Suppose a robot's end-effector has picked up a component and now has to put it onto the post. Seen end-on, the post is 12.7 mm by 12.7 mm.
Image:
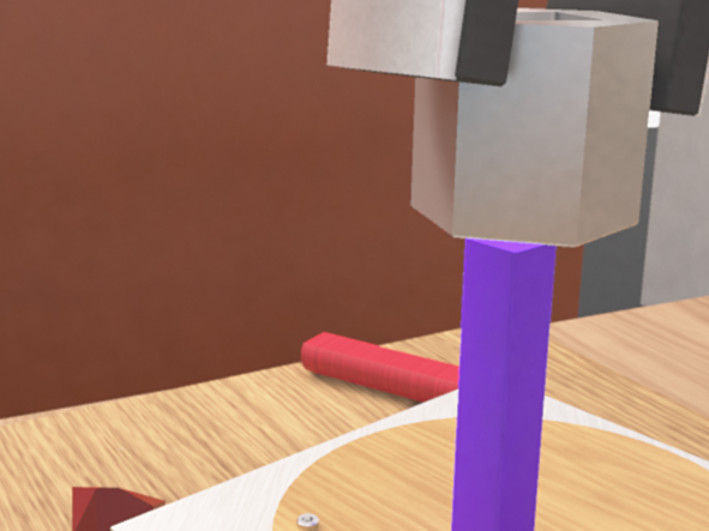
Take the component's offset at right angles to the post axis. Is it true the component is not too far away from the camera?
Yes

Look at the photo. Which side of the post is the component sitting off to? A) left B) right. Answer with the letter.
B

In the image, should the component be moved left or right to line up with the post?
Left
